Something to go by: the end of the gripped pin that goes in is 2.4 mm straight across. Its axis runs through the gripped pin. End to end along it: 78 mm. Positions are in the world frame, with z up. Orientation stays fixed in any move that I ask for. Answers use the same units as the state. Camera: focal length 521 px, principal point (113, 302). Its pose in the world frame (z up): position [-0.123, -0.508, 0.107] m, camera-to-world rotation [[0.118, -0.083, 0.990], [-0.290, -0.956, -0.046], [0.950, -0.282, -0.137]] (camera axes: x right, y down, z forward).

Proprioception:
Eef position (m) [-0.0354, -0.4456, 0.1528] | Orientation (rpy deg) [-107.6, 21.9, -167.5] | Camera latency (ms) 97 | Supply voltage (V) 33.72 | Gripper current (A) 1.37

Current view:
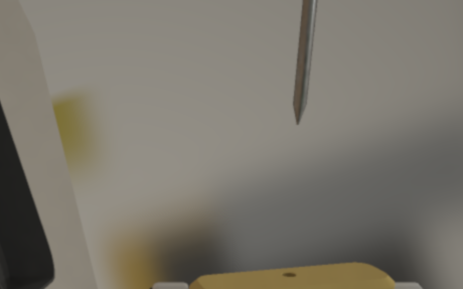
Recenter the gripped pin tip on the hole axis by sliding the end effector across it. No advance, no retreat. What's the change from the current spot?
[-0.0014, -0.0007, 0.0008]
